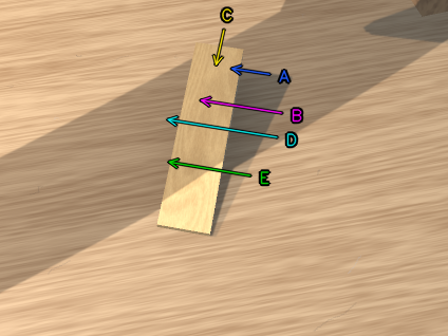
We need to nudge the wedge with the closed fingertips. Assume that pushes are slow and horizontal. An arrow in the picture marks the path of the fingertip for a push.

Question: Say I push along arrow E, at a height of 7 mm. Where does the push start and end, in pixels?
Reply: From [250, 175] to [169, 162]

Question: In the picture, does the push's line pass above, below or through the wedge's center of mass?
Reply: Below it

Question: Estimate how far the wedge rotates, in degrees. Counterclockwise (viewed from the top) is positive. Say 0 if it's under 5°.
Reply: -33
